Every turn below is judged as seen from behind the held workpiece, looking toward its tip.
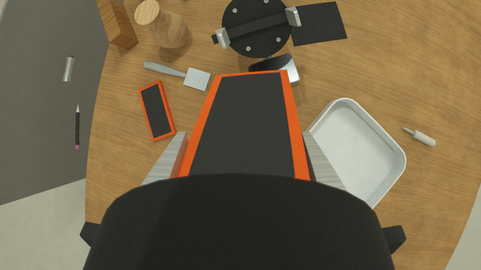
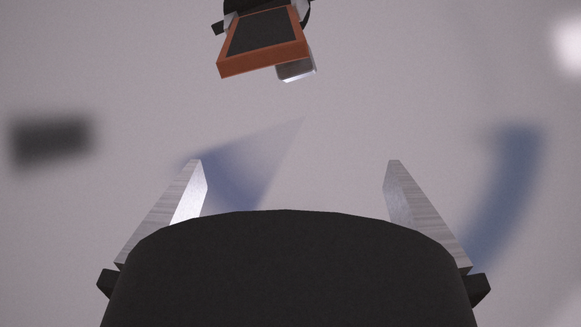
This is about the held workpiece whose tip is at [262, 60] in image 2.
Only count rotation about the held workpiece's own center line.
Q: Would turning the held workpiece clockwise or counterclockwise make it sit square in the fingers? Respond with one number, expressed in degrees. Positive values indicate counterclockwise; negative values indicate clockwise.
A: -6.7
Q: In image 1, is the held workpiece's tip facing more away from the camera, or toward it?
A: Away
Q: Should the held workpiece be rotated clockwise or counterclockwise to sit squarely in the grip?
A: Clockwise
